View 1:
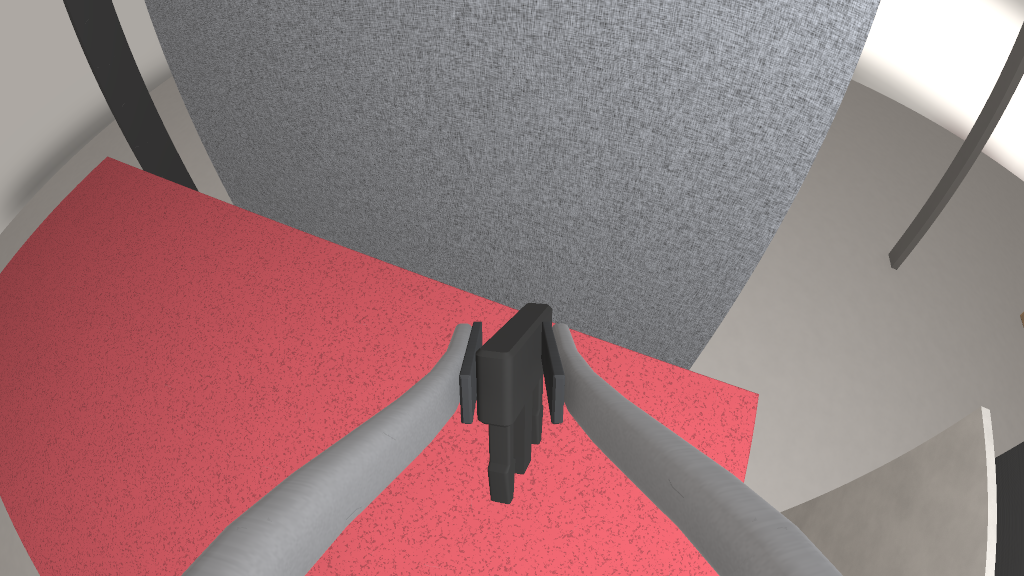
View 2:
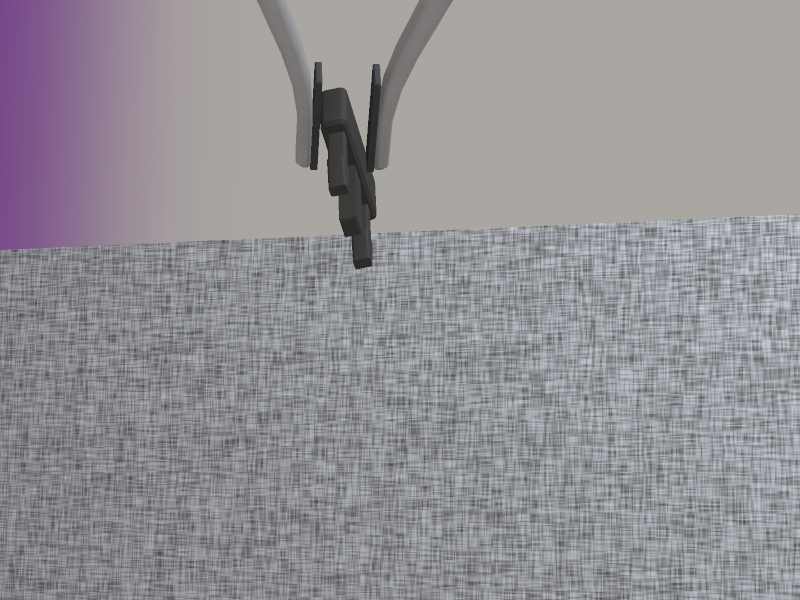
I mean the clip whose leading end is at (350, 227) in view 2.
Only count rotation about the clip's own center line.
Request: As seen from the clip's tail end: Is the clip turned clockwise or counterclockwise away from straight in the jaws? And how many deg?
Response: Clockwise, 17 deg

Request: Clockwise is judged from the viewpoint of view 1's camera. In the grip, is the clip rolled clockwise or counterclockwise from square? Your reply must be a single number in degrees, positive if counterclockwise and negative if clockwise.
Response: -17

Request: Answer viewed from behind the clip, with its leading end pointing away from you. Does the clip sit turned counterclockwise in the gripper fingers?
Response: No

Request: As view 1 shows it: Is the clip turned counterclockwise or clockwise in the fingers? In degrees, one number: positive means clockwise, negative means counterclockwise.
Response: 17
